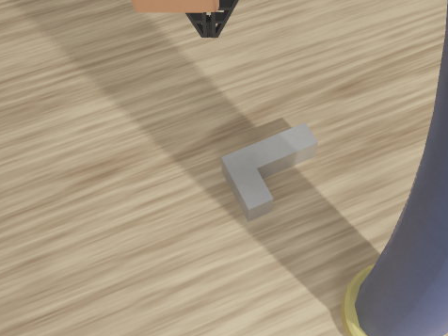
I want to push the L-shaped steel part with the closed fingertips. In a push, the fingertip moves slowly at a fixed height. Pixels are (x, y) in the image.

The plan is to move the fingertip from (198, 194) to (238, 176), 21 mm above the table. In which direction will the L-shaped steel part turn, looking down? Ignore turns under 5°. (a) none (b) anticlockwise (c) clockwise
a
